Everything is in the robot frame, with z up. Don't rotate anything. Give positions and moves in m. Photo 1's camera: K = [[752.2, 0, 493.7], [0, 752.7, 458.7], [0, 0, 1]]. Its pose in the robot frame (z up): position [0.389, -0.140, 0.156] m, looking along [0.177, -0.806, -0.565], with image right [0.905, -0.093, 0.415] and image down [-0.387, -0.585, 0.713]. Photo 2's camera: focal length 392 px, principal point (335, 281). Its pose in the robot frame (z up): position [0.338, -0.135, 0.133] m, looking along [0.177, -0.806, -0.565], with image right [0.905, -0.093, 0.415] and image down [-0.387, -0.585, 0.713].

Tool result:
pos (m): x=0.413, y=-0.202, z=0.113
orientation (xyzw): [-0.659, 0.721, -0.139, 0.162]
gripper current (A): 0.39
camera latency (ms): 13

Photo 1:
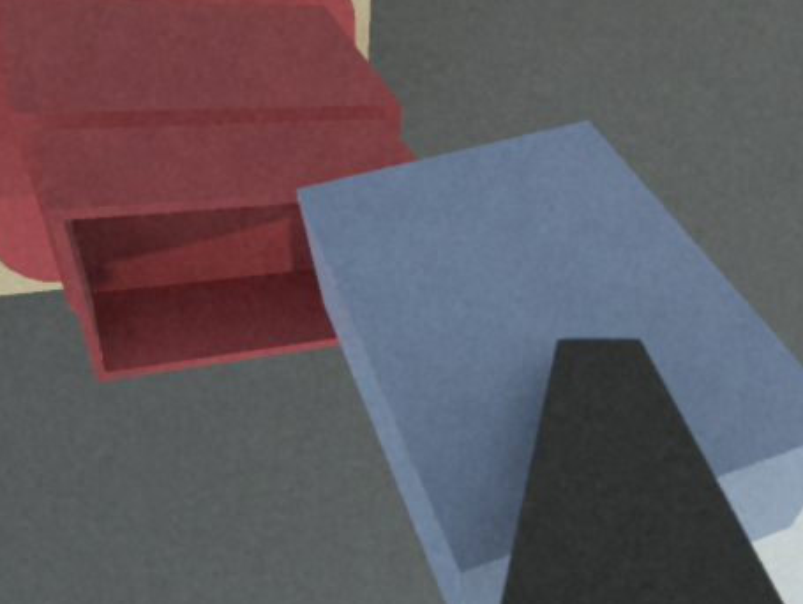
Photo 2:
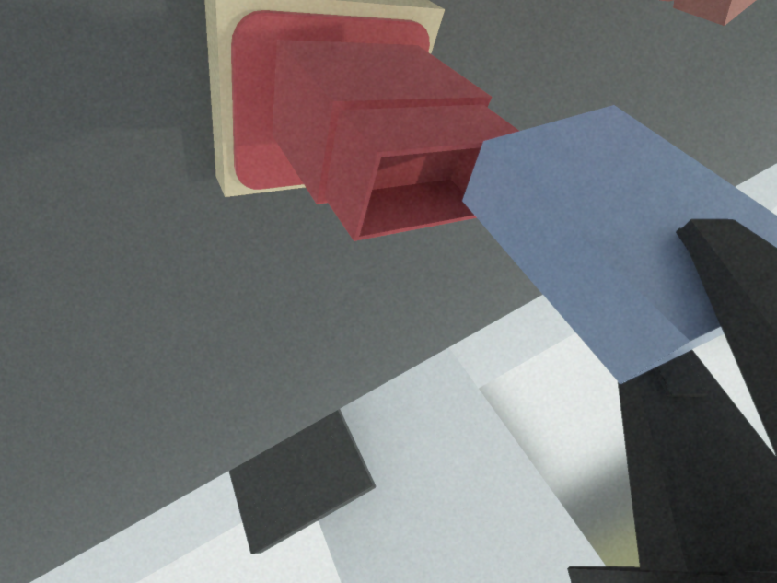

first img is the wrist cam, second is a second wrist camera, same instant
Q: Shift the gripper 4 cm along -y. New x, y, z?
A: x=0.413, y=-0.242, z=0.113
